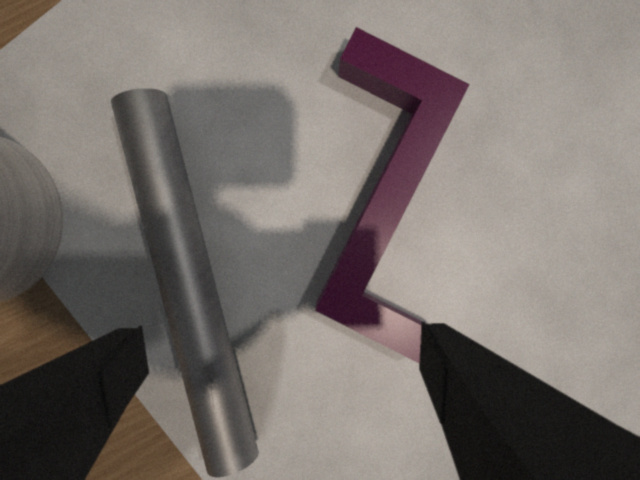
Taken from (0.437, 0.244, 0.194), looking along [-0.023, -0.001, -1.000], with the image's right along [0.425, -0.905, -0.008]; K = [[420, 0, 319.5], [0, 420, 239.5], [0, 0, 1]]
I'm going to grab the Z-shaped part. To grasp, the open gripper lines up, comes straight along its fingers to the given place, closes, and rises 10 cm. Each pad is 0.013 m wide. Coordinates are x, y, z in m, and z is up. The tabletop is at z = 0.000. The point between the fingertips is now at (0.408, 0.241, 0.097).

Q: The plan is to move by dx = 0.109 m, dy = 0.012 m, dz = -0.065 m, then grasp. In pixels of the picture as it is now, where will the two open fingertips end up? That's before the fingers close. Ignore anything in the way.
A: (306, 32) and (473, 29)

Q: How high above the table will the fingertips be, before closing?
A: 0.031 m

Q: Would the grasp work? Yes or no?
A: No
